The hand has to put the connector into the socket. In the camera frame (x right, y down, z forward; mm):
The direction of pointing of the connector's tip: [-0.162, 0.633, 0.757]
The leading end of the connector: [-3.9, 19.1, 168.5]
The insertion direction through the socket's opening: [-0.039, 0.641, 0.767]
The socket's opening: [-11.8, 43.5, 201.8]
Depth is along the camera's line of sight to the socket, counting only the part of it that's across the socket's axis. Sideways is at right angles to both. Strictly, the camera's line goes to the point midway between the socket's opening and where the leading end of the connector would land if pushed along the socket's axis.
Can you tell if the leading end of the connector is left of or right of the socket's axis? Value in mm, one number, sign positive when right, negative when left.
6.3
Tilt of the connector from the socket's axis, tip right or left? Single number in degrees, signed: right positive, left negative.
-7
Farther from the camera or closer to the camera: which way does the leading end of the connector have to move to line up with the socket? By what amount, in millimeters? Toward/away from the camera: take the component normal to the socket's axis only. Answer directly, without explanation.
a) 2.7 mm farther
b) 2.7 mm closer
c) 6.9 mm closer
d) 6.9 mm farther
a
